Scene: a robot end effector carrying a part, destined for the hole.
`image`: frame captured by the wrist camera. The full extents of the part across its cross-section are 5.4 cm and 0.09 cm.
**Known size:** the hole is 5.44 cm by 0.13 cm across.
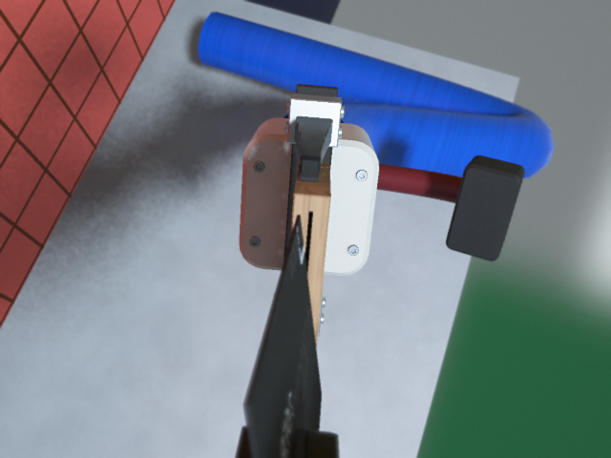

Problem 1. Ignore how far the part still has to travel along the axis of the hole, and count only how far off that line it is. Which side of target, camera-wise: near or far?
Near.

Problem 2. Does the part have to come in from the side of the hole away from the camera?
No

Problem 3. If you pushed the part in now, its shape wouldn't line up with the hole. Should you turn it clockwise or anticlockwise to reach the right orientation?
Turn it clockwise.

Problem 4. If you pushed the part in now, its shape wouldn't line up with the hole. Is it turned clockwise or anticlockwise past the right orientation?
It's turned anticlockwise past it.

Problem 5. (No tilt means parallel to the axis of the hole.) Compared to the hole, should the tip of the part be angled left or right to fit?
Left.

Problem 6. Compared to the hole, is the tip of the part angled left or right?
Right.

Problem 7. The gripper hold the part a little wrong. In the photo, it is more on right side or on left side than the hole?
Right side

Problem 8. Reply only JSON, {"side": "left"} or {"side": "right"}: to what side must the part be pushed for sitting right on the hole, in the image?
{"side": "left"}
